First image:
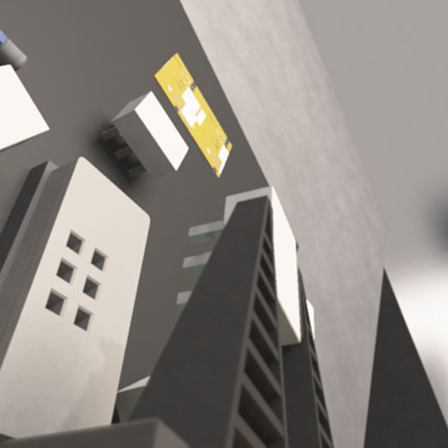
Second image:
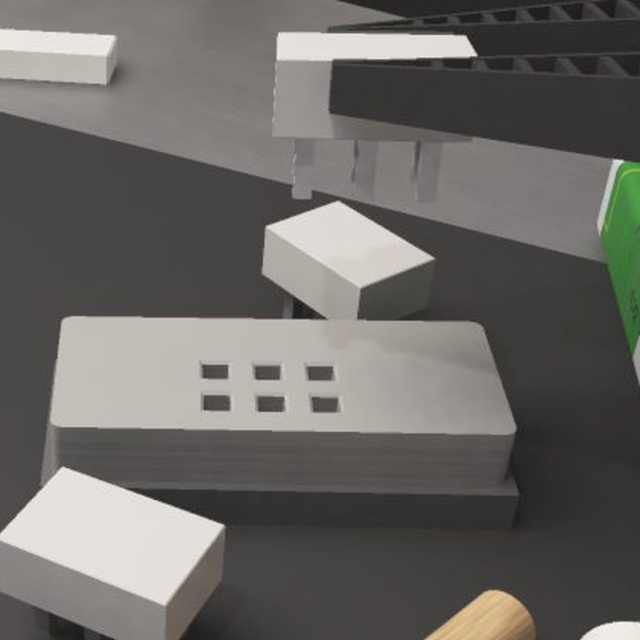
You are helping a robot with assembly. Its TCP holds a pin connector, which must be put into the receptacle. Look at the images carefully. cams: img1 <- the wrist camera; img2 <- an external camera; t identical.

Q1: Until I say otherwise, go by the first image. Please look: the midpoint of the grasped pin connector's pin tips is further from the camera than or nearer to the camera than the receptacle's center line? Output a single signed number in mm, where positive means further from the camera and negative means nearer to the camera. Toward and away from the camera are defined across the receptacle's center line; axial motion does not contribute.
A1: -9.2
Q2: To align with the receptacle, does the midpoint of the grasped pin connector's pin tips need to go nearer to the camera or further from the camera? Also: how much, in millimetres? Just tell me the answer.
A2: Further, 9.2 mm
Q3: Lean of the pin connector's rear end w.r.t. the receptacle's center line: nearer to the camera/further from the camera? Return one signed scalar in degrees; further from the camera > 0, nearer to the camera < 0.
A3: +8
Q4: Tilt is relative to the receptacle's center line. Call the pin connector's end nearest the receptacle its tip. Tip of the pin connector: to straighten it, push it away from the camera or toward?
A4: Away
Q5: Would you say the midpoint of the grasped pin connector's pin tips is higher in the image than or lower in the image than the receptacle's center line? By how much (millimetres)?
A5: Lower, 11.8 mm
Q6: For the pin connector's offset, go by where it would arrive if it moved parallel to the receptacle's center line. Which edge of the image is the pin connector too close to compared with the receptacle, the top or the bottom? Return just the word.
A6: bottom
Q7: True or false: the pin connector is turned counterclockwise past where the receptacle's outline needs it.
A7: False
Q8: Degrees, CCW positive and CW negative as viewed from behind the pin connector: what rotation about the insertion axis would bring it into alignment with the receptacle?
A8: 5°
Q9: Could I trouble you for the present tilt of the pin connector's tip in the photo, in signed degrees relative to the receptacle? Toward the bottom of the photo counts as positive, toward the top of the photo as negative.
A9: -7°
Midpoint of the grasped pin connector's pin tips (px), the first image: (194, 279)
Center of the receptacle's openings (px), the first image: (79, 280)
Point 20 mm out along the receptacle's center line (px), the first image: (125, 263)
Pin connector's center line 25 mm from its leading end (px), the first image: (276, 262)
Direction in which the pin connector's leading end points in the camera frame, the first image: [-0.96, 0.22, 0.19]
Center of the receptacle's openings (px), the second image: (270, 385)
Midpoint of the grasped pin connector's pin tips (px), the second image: (361, 189)
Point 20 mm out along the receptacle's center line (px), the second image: (276, 310)
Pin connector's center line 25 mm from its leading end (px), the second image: (373, 62)
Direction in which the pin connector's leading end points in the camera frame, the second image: [0.01, 0.88, 0.48]
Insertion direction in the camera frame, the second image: [0.01, 0.78, 0.63]
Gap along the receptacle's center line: 48.4 mm
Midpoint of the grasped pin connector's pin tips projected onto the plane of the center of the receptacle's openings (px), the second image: (336, 384)
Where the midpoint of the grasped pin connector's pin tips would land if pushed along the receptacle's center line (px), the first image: (70, 320)
